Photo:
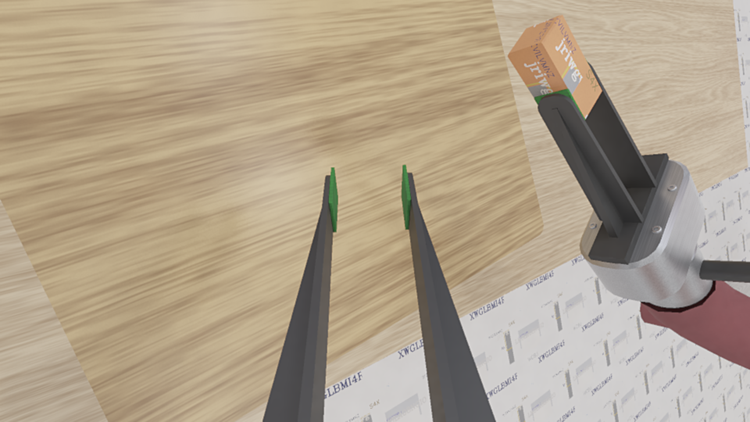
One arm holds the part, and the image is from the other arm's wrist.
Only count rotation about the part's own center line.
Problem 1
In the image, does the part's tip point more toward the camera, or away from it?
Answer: toward
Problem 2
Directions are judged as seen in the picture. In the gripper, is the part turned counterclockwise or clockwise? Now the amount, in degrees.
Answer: clockwise, 5°
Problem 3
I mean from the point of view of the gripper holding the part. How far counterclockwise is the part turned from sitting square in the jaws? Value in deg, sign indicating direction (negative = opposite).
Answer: 5
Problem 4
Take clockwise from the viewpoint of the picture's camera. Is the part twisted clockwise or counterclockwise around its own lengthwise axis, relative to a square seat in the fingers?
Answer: clockwise
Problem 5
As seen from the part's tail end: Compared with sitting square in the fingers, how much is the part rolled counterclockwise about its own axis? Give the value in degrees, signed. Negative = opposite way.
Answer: 5
